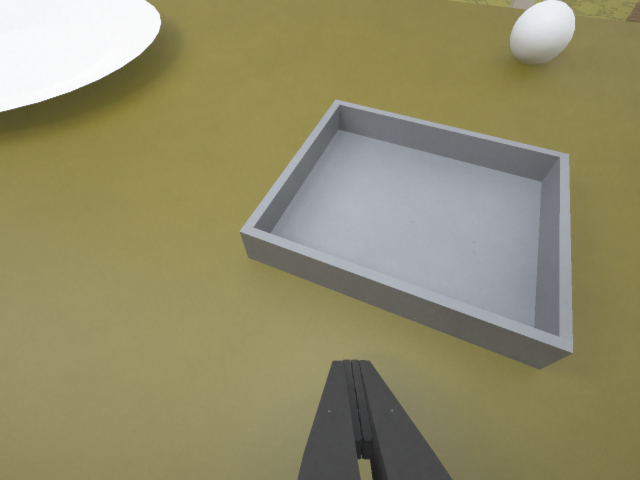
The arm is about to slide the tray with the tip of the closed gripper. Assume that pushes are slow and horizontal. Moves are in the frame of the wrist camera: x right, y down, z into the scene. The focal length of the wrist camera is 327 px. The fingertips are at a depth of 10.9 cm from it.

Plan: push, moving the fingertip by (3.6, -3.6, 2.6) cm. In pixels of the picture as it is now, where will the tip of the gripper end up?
(432, 255)

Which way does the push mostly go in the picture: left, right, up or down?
up

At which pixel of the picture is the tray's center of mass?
(412, 209)

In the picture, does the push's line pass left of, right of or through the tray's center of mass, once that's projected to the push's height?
Right of it

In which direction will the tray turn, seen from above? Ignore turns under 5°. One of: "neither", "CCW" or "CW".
CCW

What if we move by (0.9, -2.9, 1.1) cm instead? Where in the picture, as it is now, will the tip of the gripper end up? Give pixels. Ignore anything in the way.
(373, 277)
